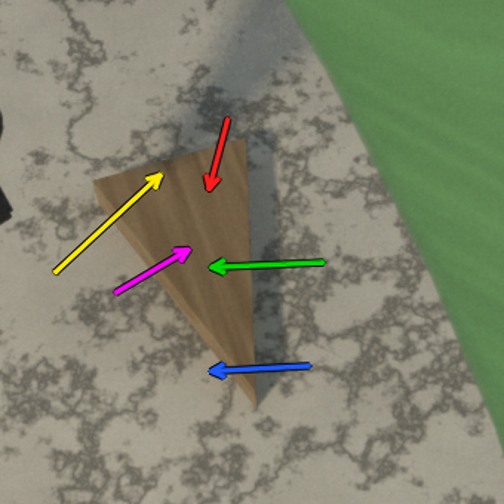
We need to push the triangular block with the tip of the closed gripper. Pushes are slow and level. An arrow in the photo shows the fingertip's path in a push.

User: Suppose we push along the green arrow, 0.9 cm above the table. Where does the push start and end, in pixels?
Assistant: From (322, 262) to (211, 267)

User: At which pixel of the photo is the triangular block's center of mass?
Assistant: (197, 241)

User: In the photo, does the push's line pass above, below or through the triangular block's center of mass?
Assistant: Below it

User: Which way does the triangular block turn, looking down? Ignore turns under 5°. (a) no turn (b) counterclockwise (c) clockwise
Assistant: c
